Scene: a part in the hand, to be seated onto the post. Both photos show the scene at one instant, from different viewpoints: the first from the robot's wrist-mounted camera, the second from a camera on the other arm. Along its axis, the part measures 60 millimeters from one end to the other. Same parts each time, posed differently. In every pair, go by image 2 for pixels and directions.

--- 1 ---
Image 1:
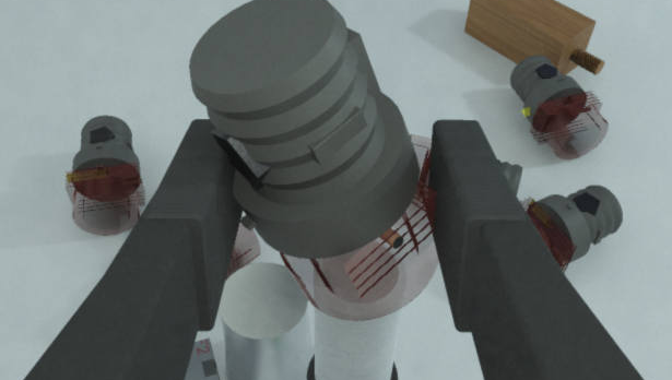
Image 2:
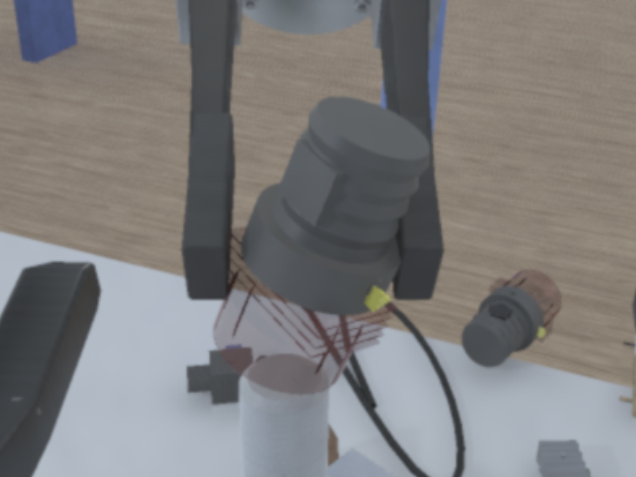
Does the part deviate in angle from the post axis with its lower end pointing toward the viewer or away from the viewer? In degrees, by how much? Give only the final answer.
away, 1.9°

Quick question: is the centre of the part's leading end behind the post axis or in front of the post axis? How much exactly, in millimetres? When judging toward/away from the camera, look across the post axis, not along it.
behind, 2 mm

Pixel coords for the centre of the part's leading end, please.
(278, 346)

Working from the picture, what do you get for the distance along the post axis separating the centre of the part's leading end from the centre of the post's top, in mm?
8 mm

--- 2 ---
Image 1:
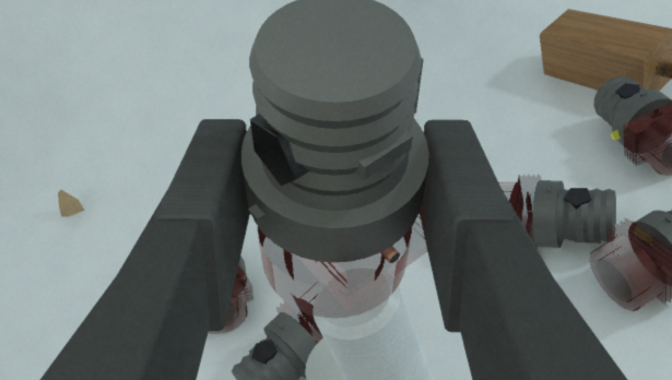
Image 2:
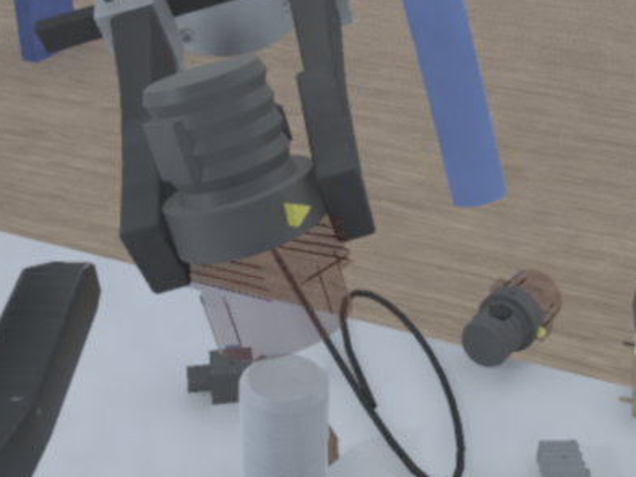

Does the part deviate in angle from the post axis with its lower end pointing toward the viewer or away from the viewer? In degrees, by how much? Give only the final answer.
toward, 11.4°

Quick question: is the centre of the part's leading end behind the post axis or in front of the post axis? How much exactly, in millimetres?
0 mm

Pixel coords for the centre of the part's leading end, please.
(285, 324)

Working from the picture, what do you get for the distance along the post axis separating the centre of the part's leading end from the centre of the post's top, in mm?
15 mm

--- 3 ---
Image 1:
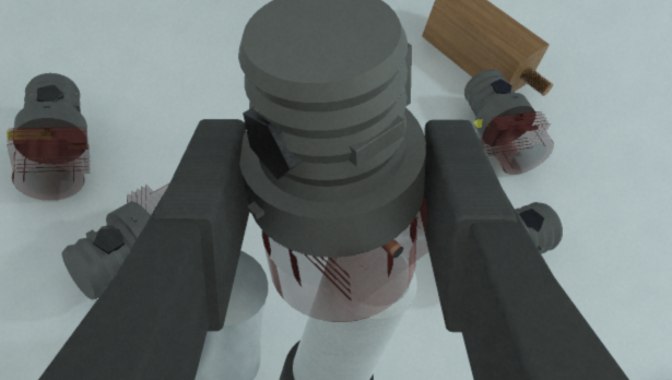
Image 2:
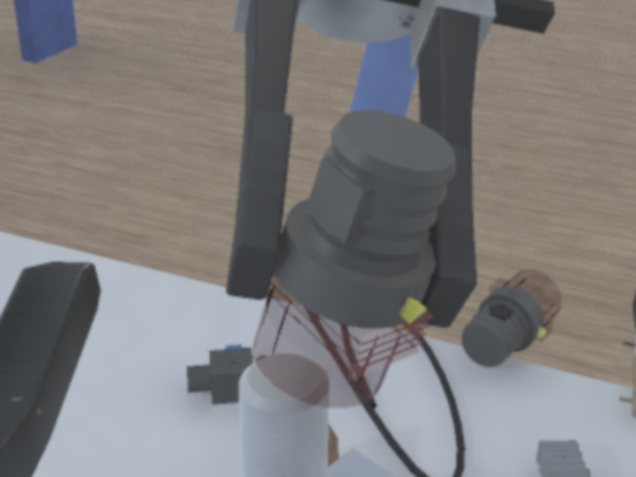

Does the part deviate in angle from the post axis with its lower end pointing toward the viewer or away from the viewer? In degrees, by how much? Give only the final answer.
away, 2.1°

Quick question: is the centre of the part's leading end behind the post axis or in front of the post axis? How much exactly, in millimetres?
behind, 1 mm

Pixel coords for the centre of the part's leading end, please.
(318, 359)

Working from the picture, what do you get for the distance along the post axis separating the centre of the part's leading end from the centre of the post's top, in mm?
4 mm

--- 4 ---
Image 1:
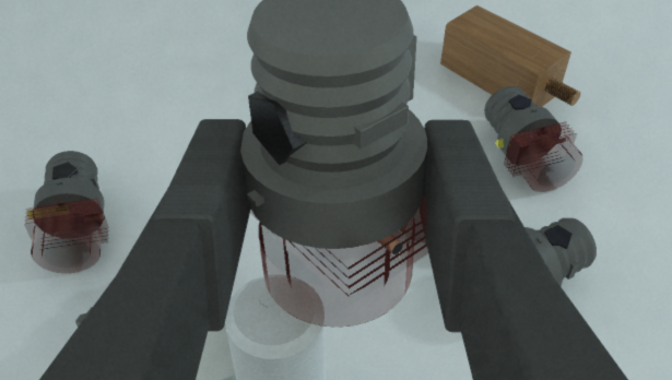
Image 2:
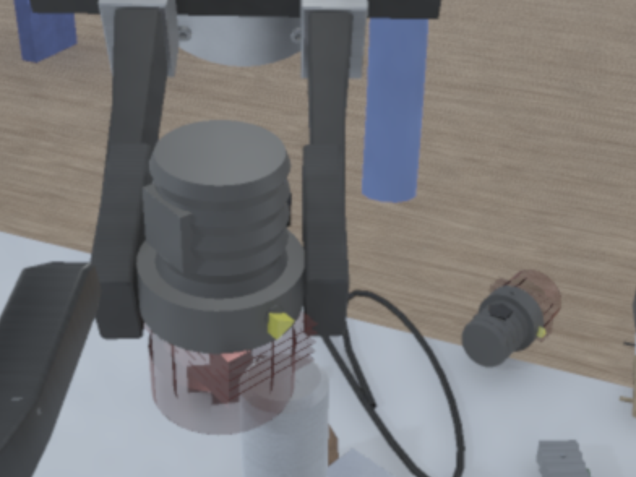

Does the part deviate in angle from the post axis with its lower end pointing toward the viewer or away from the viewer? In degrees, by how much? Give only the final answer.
away, 4.9°

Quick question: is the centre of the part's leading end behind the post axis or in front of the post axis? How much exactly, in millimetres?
in front, 7 mm

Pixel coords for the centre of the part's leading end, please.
(223, 381)

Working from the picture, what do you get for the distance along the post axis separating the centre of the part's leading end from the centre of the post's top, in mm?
5 mm

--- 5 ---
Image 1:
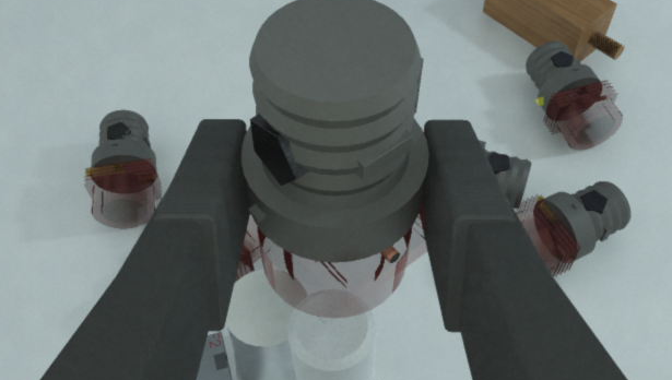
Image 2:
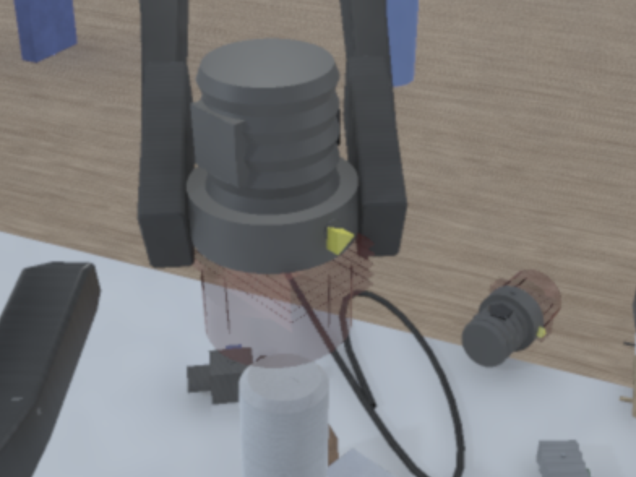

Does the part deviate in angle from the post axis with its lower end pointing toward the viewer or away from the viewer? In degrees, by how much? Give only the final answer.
away, 1.7°

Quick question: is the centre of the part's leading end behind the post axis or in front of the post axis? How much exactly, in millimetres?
in front, 7 mm

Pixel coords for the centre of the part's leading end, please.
(279, 320)

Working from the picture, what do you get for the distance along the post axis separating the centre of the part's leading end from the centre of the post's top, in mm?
21 mm

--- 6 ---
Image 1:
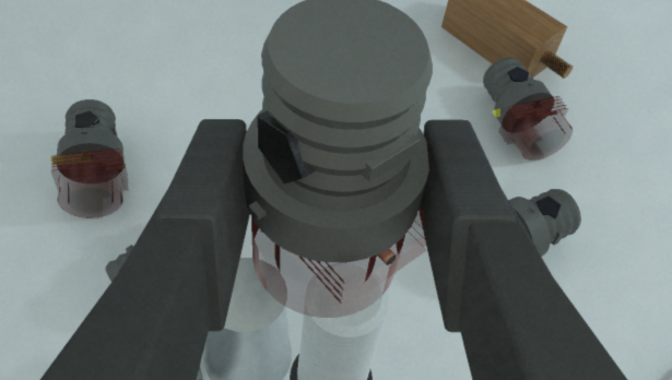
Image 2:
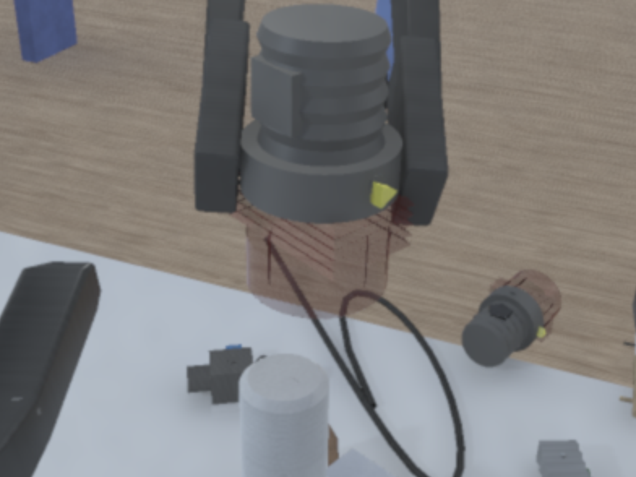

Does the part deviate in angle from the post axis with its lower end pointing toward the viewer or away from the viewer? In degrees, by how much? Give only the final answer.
0.0°

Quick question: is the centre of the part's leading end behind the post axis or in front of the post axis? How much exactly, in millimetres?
behind, 4 mm

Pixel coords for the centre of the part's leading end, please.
(317, 278)

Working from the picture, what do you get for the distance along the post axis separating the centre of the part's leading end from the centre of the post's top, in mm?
25 mm
